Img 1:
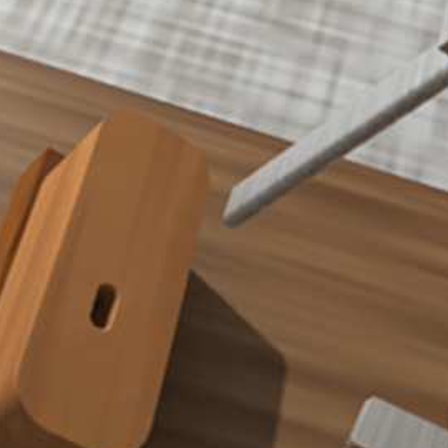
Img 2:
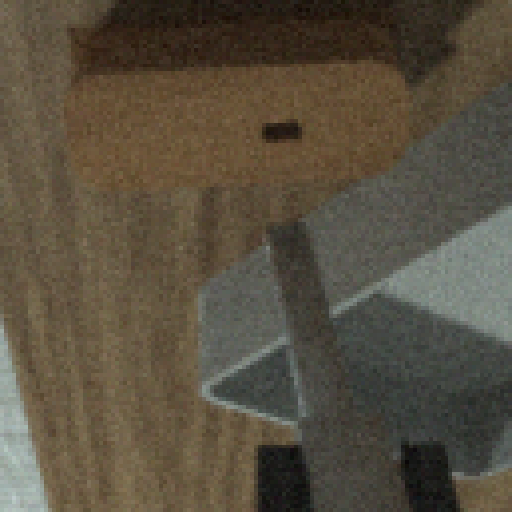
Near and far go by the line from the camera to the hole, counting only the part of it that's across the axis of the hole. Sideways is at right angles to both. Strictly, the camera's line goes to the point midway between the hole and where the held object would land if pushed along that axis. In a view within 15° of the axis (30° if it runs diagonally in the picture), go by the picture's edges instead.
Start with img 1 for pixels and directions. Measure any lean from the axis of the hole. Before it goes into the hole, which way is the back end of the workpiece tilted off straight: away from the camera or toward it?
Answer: The back end is tilted 5° toward the camera.
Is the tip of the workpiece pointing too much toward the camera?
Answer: No
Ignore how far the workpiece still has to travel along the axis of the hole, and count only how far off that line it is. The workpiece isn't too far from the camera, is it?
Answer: Yes, it is.
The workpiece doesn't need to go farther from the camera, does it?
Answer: No, it doesn't.
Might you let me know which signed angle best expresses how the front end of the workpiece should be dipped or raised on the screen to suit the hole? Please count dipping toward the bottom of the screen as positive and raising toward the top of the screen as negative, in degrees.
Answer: +2°
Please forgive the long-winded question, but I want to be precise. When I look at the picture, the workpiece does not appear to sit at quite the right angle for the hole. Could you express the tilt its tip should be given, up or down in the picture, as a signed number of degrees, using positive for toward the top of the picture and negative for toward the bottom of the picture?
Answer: -2°
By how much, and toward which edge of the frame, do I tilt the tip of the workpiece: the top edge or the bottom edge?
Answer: 2° toward the bottom edge
